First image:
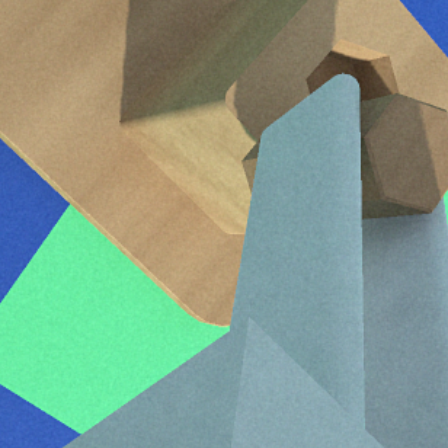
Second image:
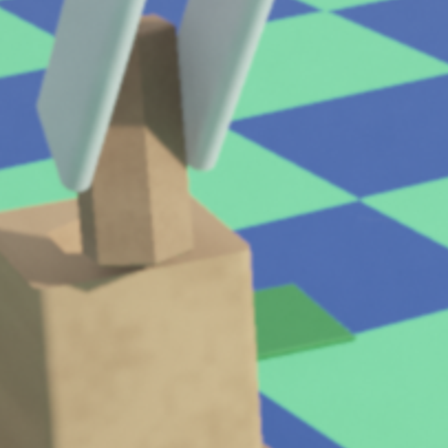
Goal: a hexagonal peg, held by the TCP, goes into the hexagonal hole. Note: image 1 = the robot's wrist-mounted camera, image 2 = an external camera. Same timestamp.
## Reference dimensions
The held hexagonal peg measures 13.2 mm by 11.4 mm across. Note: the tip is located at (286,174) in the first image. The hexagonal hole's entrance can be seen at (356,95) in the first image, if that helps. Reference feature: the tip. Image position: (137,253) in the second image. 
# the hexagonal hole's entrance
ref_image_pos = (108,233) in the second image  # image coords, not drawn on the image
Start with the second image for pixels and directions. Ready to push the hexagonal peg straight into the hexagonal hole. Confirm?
No. Tilt the hexagonal peg's back end 5° towards the camera, pivoting on its tip. Shift the hexagonal peg 3.3 mm left and 15.6 mm away from the camera. Then push it straight in.
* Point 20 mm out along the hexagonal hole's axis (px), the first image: (442,79)
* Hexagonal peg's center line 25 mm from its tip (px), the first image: (405,155)
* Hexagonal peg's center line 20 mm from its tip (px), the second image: (123,85)
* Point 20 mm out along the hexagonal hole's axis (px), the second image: (96,74)
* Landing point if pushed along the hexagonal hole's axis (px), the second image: (139,276)
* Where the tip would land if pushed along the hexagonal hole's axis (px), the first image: (276,174)
